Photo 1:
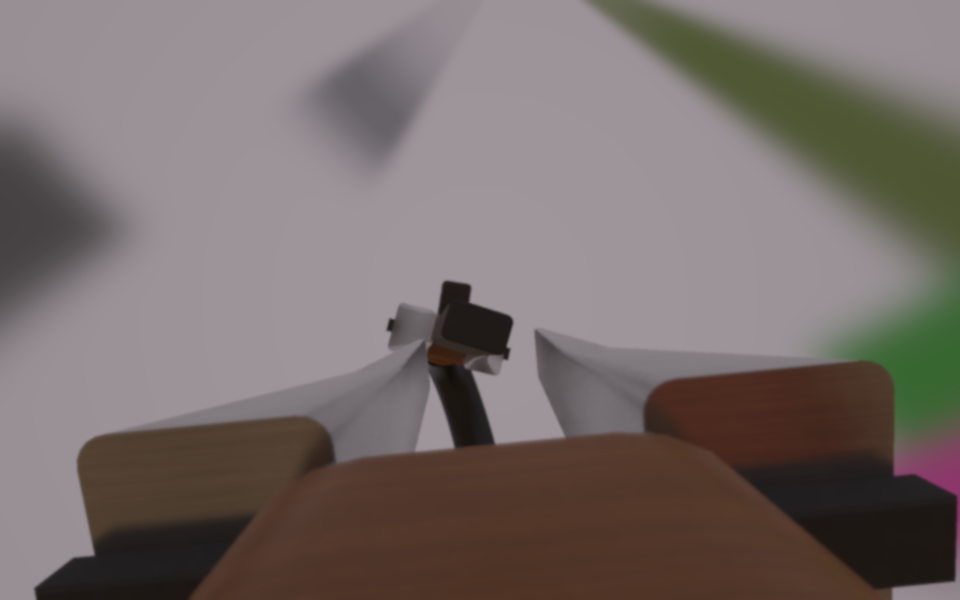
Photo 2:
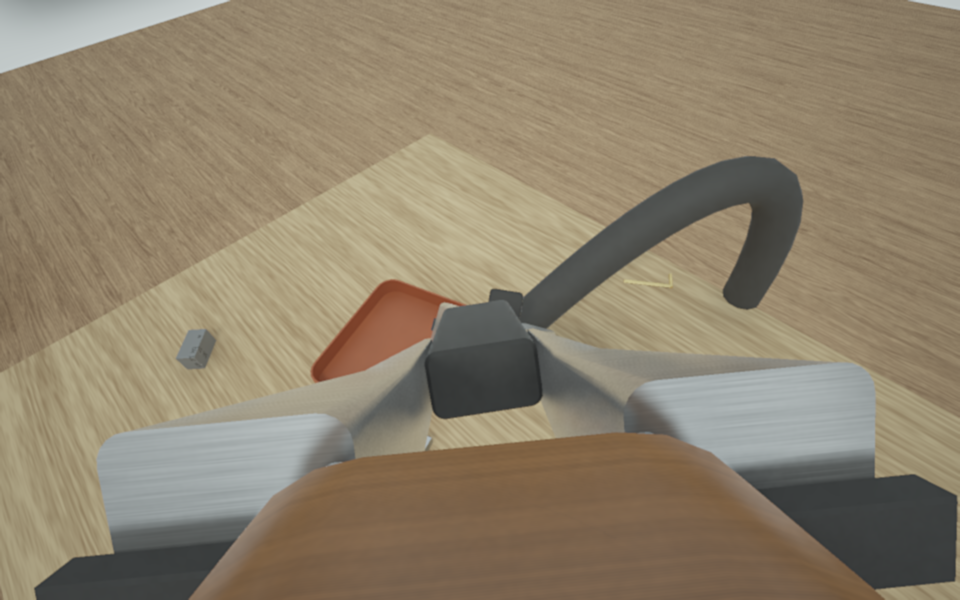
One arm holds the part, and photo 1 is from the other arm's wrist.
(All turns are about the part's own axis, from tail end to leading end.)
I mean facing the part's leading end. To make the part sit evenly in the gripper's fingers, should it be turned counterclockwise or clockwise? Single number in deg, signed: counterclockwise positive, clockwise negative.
3

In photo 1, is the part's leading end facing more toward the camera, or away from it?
Toward

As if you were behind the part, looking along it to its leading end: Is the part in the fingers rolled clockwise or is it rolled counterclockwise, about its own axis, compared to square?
Counterclockwise
